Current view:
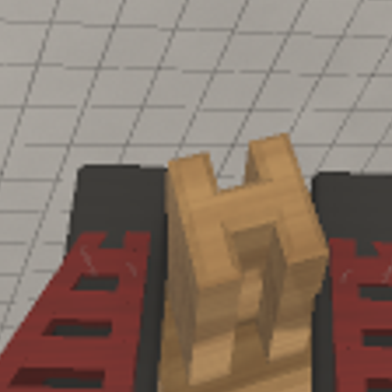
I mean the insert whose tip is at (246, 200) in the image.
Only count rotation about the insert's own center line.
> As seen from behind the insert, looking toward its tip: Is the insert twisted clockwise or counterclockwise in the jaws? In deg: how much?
18.1° clockwise
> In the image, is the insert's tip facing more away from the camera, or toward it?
Toward
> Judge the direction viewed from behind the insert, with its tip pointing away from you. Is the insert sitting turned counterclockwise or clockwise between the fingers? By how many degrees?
18.1° clockwise
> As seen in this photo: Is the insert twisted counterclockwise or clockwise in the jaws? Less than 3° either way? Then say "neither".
Counterclockwise
